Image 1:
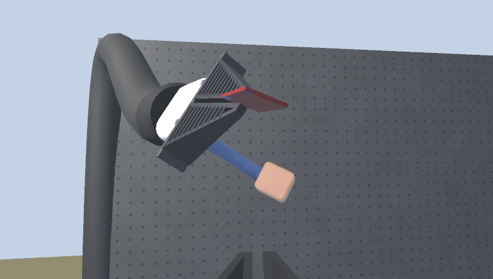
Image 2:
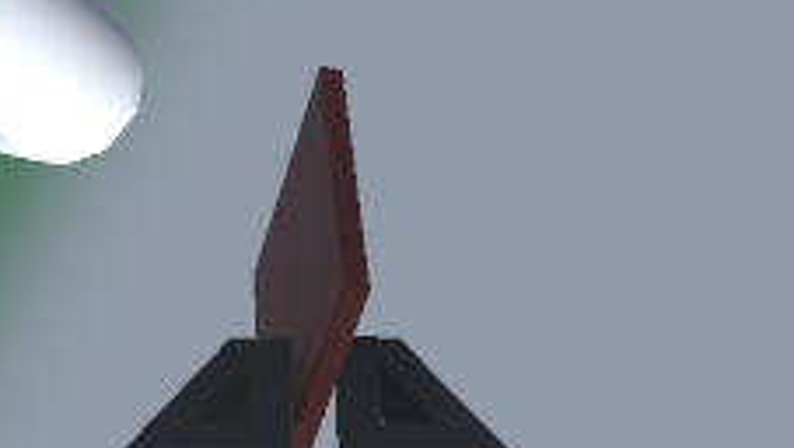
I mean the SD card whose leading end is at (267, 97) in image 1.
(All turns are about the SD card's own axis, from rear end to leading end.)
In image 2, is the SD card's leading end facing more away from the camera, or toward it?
away

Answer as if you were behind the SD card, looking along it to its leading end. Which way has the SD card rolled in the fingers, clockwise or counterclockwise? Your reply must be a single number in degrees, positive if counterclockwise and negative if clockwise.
-16
